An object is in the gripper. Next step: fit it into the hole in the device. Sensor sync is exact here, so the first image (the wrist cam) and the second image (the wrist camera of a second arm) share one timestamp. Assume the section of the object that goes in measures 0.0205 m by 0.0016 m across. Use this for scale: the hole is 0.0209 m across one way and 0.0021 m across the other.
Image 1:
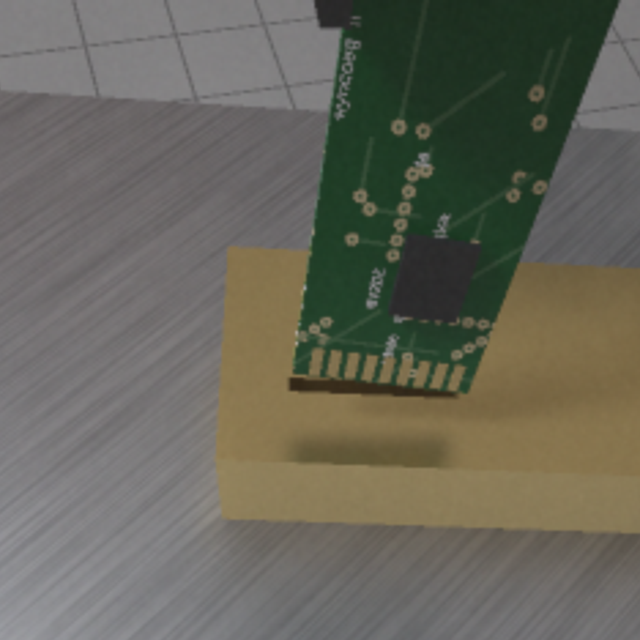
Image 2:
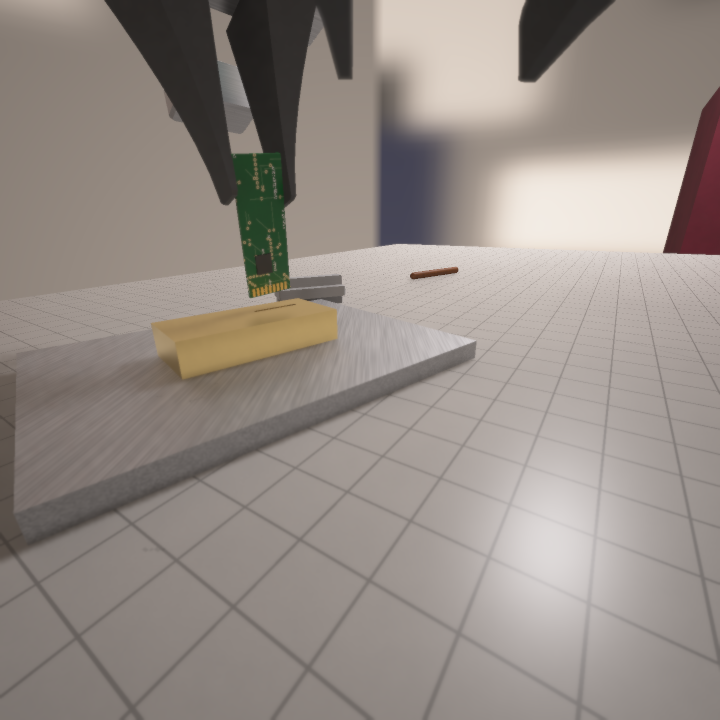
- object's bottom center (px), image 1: (380, 380)
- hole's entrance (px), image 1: (373, 388)
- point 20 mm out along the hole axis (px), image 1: (395, 260)
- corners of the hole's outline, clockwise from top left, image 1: (289, 377), (457, 384), (458, 398), (288, 391)
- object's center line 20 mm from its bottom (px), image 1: (424, 214)
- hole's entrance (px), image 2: (275, 307)
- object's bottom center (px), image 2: (270, 292)
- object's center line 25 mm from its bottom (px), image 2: (264, 237)
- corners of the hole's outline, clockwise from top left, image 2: (253, 311), (294, 303), (296, 304), (255, 311)
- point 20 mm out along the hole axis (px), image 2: (271, 263)
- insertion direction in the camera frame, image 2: [0.01, 0.93, 0.36]
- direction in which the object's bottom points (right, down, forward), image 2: [-0.03, 0.84, 0.54]
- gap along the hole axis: 0.63 cm
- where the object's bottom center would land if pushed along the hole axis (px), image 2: (271, 306)
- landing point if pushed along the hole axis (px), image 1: (374, 414)
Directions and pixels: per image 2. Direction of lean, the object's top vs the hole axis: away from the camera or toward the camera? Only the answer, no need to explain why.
toward
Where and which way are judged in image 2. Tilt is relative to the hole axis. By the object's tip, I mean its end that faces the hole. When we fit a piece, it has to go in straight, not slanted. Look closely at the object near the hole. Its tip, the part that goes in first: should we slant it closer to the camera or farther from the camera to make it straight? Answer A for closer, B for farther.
A
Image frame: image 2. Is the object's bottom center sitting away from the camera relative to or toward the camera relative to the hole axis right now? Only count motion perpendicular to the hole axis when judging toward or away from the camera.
away
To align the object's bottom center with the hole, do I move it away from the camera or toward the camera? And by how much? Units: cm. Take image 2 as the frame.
toward, 0.34 cm
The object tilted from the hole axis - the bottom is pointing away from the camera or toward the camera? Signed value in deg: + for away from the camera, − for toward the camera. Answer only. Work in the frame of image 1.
-11
